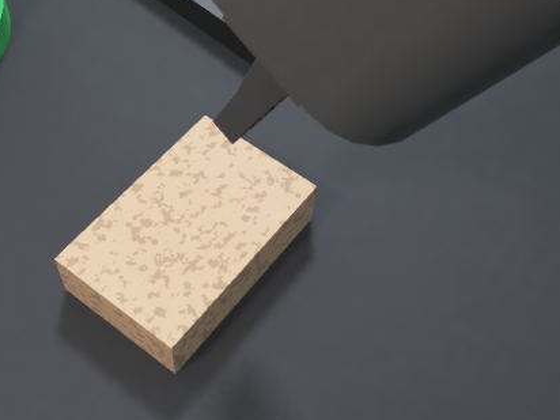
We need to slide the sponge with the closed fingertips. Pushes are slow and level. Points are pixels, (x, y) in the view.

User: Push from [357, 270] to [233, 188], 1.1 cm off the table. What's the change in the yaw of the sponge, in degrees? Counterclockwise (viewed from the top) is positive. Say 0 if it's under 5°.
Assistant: 30
